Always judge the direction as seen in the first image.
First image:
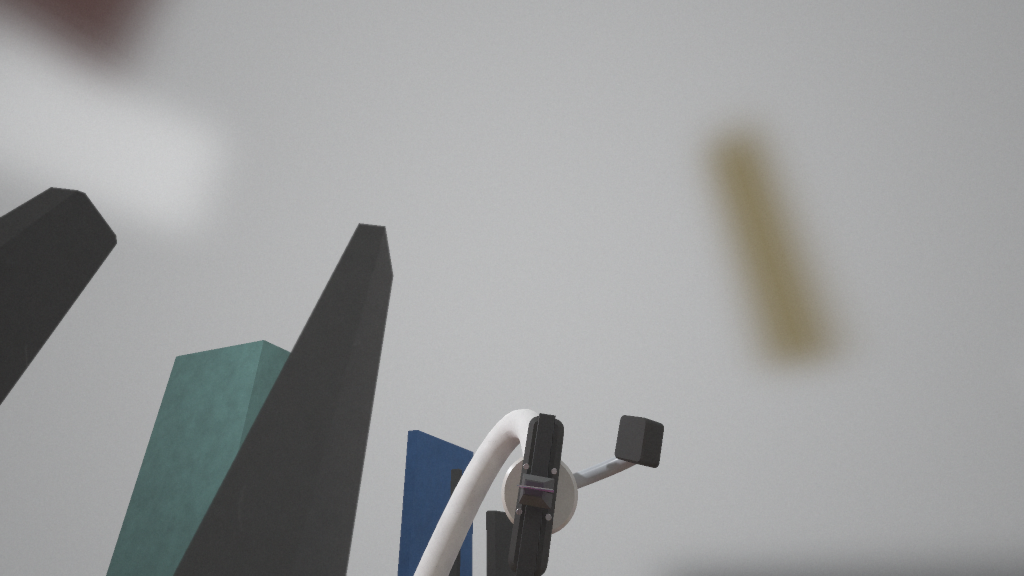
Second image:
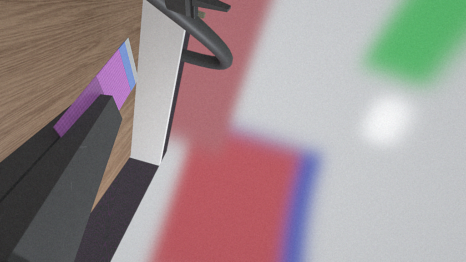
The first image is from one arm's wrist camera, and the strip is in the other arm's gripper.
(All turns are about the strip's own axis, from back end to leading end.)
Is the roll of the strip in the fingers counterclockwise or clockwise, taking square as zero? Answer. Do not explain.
counterclockwise
